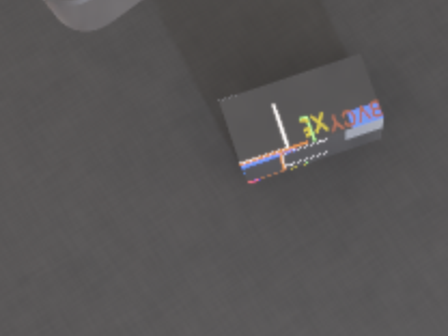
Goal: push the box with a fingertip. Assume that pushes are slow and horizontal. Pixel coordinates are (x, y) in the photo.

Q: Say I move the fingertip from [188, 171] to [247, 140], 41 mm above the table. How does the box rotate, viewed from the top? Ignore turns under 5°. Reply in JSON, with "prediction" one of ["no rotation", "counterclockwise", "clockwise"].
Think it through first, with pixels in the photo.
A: In the photo, it goes mostly right.
The center of mass is at [302, 120]. Projected to the push's height, it's at [301, 113].
The push's line passes through the center of mass.
Pushing right, through the center of mass, slides it with almost no turn.
Answer: {"prediction": "no rotation"}
